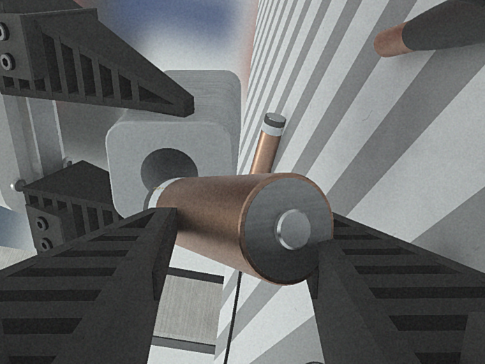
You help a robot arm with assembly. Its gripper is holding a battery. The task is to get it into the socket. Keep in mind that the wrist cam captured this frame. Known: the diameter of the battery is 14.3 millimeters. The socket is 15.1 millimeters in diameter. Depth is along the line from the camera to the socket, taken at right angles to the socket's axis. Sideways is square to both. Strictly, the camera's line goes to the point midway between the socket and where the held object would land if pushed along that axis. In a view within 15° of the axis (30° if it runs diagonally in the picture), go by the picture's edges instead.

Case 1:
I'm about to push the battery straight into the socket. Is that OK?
Not yet. Swing the battery's back end 16° to the left and 35° away from the viewer, pivoting on its tip. Shift the battery 0.39 cm to the left. Then push it straight in.
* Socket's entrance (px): (169, 174)
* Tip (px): (173, 209)
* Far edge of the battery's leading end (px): (167, 240)
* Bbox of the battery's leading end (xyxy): [142, 178, 202, 240]
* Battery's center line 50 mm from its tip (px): (290, 228)
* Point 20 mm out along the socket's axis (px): (152, 214)
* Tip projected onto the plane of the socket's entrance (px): (183, 181)
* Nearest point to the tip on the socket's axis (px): (157, 202)
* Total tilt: 38°
